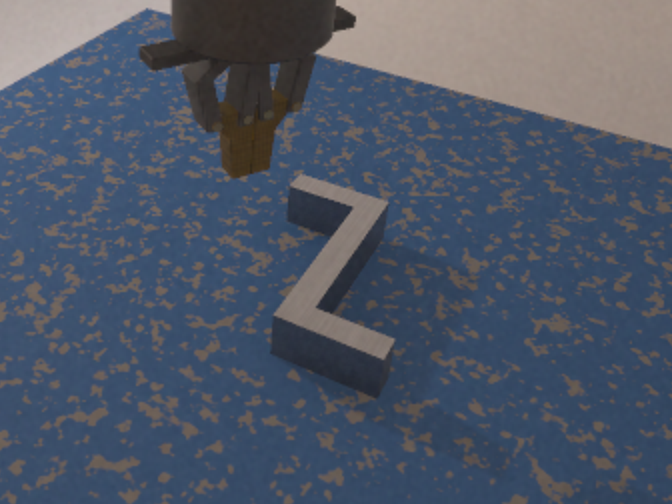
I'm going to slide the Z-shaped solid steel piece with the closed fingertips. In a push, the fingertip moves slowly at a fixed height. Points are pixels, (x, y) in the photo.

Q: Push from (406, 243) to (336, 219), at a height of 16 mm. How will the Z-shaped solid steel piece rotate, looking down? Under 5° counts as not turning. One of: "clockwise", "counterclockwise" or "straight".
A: counterclockwise
